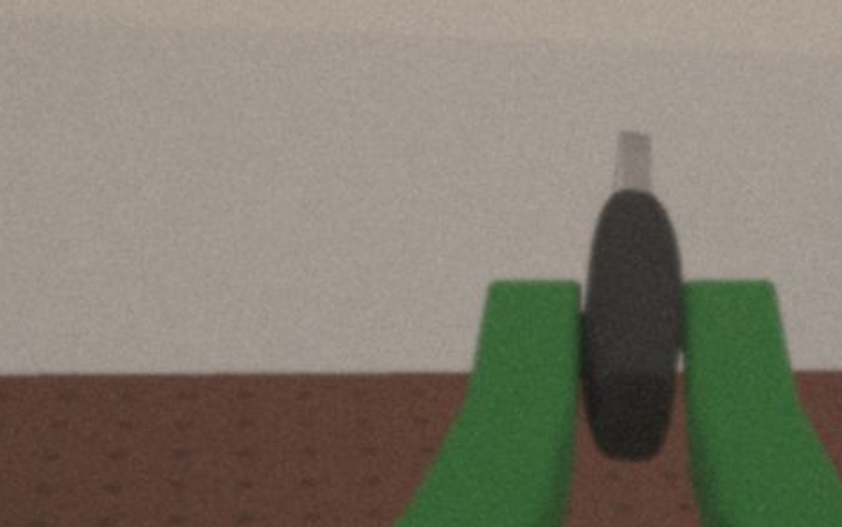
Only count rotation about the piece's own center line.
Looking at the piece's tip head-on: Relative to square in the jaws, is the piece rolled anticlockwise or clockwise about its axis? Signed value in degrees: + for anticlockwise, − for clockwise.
6
